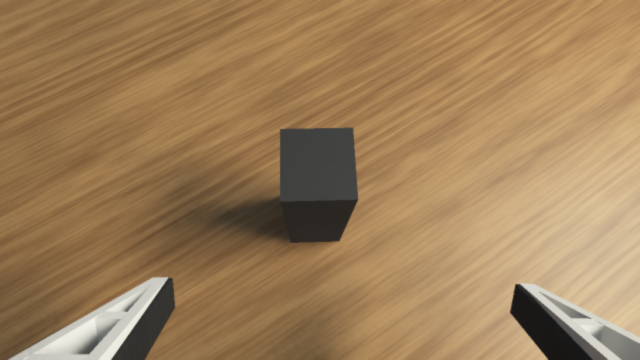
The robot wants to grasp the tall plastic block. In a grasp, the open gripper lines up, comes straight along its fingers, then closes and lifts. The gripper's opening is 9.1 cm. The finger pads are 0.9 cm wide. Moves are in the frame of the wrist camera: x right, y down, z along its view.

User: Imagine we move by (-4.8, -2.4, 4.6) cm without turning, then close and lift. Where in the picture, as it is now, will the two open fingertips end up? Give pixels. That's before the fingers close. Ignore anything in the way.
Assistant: (96, 194) and (331, 199)

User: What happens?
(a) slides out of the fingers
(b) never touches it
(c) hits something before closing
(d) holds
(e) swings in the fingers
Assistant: c
